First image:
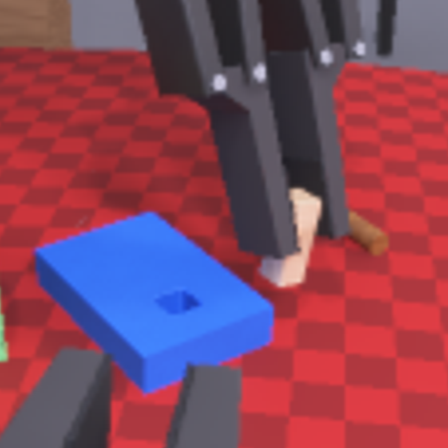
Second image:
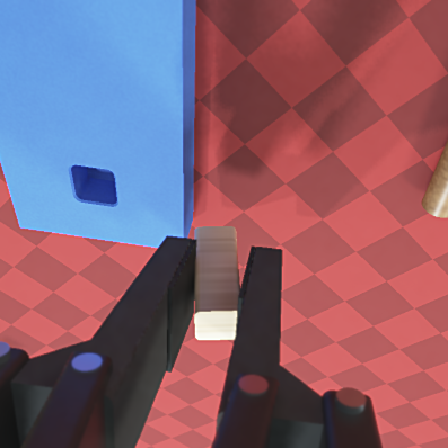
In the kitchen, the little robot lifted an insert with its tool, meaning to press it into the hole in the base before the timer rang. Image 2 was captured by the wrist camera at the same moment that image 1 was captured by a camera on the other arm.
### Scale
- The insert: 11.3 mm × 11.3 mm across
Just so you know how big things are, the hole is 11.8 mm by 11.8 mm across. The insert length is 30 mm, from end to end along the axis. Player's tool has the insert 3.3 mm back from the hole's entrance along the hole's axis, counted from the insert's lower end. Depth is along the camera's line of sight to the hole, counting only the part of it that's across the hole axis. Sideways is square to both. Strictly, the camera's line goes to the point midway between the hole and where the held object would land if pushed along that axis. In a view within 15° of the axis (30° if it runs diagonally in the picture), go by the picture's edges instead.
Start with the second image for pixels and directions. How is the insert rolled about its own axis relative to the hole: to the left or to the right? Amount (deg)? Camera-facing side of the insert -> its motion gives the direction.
2 degrees left
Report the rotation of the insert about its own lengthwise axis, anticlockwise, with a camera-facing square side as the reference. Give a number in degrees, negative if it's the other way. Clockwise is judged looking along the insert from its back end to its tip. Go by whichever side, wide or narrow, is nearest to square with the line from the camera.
-1
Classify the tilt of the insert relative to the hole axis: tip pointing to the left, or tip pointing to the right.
left
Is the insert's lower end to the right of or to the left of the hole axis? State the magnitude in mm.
35.8 mm right
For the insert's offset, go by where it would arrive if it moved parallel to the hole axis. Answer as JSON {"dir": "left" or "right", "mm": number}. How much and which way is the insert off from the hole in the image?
{"dir": "right", "mm": 35.8}
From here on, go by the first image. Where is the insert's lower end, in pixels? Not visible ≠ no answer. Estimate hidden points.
[280, 276]
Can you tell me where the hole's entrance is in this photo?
[177, 300]
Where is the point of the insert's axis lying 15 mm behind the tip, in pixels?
[290, 237]
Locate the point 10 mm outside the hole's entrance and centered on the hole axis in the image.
[177, 275]
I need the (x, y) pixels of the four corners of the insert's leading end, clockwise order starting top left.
[257, 271], [282, 266], [304, 281], [279, 287]
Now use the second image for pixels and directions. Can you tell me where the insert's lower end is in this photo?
[215, 241]
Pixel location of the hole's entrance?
[94, 186]
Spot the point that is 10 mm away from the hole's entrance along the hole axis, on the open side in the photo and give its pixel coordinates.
[81, 209]
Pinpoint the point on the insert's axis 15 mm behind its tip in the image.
[216, 281]
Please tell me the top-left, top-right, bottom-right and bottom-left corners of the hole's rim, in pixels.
[69, 165], [113, 171], [117, 206], [75, 200]
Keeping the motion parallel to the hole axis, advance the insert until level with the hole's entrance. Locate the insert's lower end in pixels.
[217, 233]
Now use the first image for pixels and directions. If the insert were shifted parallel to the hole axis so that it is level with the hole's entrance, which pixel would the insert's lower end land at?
[280, 284]
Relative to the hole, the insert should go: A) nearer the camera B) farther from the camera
A
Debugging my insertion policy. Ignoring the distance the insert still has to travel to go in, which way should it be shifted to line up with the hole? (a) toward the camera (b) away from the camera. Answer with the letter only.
a
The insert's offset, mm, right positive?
33.8 mm
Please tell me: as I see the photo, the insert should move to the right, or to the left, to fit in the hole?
To the left
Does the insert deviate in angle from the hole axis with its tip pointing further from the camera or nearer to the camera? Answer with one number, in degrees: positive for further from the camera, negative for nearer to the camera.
-6
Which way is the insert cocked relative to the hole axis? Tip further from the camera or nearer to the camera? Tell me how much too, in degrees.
6 degrees nearer
